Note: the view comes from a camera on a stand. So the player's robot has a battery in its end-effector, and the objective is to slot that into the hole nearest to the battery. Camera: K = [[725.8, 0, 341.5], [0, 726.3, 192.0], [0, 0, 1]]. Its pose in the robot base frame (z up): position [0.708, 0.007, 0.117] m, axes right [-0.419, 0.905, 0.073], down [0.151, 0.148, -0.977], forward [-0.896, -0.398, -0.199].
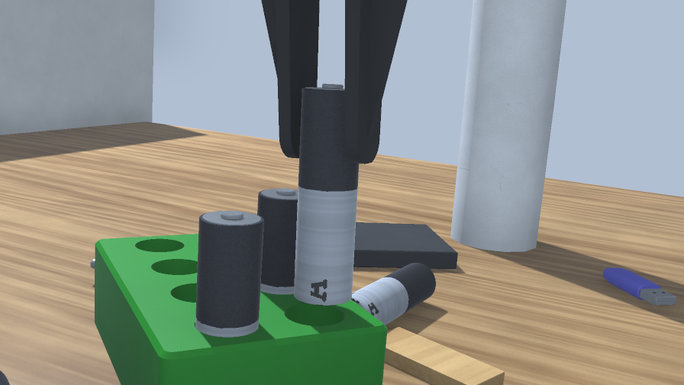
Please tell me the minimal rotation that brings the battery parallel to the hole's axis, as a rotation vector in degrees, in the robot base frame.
[-2, 1, 0]
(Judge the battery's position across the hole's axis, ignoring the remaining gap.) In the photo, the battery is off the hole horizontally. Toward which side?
The right side
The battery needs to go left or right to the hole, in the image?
Left
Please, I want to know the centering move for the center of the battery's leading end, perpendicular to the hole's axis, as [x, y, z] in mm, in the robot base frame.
[4.5, -0.3, 0.0]
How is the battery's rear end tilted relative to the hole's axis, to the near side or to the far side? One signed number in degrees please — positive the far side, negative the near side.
+2
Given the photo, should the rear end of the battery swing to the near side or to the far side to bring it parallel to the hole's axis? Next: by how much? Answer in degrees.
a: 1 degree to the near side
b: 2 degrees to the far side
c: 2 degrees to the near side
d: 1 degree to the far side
c
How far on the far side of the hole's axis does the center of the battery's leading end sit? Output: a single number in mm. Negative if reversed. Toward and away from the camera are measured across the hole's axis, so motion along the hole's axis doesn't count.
+4
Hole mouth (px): [314, 314]
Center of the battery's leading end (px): [322, 296]
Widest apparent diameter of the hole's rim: 61 px
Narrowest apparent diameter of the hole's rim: 22 px
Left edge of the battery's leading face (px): [293, 295]
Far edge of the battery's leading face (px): [323, 288]
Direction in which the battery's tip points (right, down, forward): [-0.05, 0.99, 0.16]
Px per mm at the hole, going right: 3.2
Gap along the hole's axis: 4 mm
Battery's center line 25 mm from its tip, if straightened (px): [328, 219]
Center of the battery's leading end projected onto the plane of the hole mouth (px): [321, 310]
